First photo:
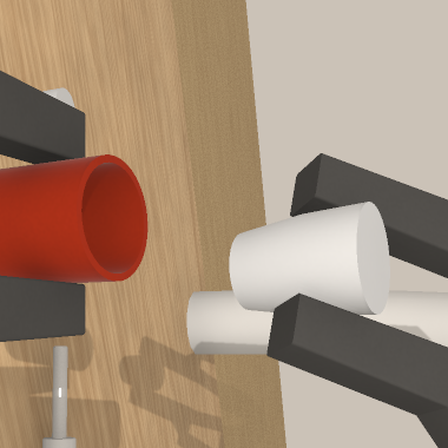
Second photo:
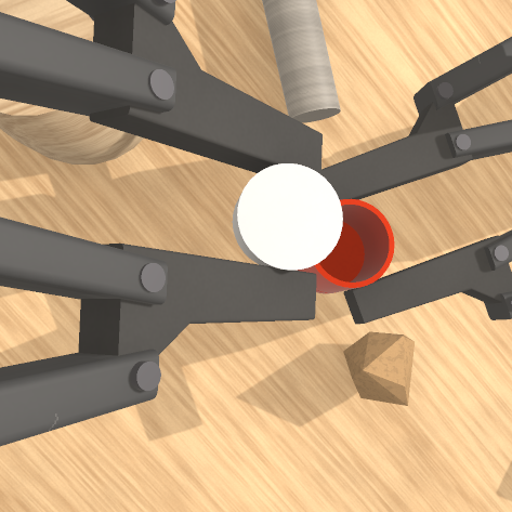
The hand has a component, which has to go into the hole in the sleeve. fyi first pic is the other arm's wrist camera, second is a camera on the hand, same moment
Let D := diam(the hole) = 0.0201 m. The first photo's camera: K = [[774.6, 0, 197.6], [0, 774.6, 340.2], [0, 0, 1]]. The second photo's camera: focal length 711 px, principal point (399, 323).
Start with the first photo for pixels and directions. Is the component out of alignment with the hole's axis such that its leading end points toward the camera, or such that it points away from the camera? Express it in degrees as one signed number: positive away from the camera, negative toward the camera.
+1
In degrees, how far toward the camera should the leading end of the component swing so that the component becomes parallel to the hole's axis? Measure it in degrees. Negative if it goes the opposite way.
+1
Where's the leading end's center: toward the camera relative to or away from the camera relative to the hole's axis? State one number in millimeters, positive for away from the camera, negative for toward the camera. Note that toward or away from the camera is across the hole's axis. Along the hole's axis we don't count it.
+20
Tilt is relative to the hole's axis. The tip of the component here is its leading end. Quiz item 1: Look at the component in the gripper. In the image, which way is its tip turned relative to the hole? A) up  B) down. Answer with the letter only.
B
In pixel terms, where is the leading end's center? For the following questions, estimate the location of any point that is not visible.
(246, 271)
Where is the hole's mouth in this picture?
(114, 218)
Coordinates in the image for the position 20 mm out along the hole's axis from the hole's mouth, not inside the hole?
(212, 209)
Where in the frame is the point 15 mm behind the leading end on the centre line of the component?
(318, 264)
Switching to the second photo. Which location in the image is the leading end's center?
(269, 229)
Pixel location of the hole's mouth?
(351, 243)
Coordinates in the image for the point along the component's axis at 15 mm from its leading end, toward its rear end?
(281, 222)
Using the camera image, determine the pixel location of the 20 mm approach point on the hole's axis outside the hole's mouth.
(372, 233)
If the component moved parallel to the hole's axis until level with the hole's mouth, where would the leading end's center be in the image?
(260, 238)
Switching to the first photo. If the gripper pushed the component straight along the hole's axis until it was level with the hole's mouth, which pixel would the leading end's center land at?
(173, 274)
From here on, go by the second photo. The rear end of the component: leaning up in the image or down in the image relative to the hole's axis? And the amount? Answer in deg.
Down, 2°
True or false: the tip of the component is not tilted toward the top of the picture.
False
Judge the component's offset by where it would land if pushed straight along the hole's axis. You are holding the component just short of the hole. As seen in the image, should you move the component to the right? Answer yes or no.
Yes
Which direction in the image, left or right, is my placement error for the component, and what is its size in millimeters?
Left, 23 mm
